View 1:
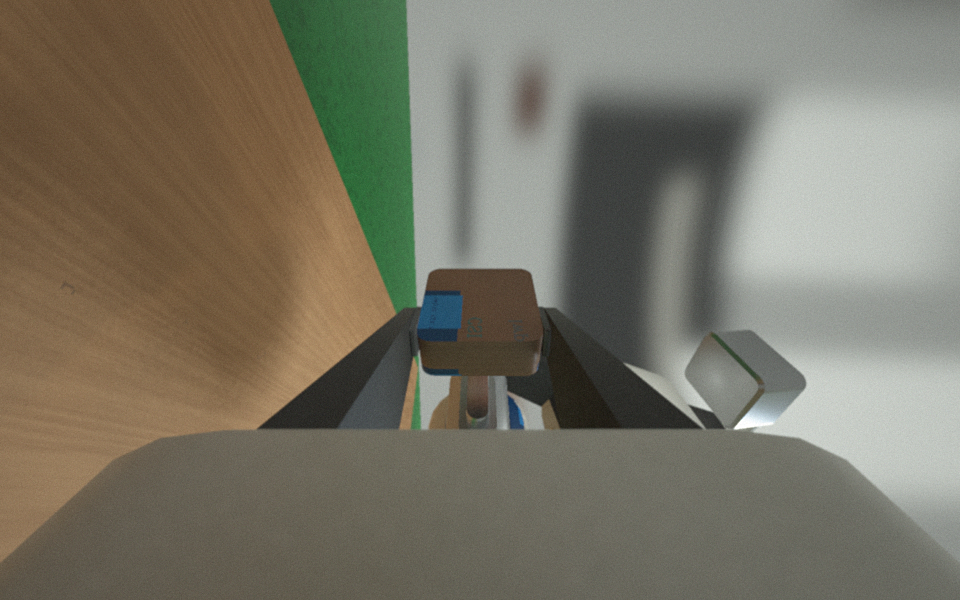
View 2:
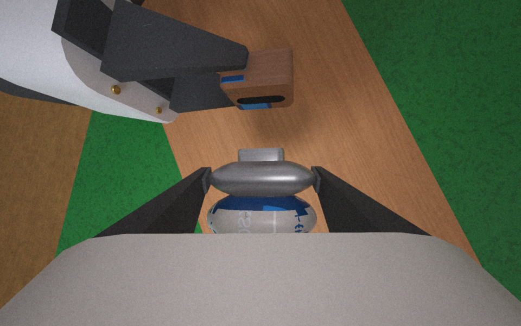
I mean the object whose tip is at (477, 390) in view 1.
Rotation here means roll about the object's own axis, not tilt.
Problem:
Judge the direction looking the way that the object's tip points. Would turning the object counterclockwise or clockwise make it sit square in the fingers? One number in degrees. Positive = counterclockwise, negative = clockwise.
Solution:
-9

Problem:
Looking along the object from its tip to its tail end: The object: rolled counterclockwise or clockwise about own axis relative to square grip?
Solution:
clockwise

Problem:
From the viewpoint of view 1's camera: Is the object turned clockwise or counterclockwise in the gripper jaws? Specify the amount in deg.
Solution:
clockwise, 9 deg
